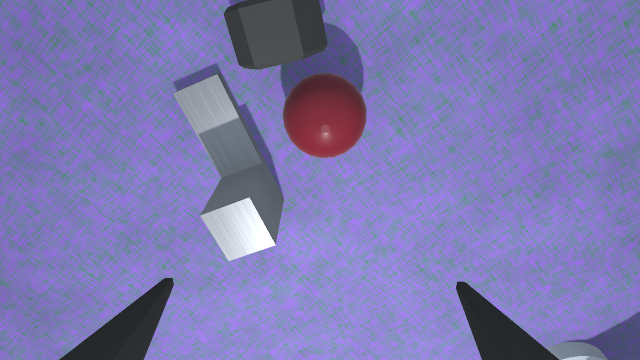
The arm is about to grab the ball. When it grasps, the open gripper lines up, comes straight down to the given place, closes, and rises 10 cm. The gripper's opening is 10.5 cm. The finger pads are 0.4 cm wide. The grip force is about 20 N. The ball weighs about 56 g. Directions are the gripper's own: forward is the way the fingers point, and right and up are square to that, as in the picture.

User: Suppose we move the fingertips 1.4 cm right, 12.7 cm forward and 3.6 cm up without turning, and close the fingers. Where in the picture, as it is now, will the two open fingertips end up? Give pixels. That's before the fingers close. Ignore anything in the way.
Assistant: [257, 103] and [420, 106]

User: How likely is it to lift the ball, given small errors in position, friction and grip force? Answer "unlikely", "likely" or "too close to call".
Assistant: too close to call
